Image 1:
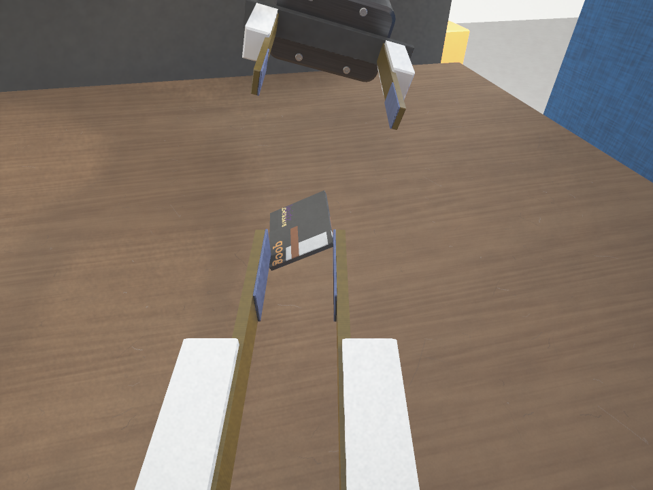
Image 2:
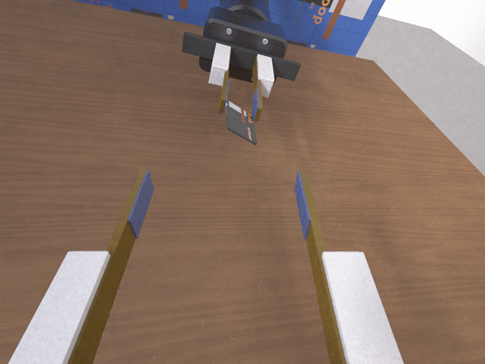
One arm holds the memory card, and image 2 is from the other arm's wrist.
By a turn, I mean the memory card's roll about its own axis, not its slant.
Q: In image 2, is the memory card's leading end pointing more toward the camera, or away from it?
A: toward

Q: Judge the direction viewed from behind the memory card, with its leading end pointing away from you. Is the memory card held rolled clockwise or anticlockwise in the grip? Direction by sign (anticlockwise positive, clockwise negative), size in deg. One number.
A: +23

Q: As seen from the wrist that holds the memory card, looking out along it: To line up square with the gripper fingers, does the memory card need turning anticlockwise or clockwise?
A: clockwise

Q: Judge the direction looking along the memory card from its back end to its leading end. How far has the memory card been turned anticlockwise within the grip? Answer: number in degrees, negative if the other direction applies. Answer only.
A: +23
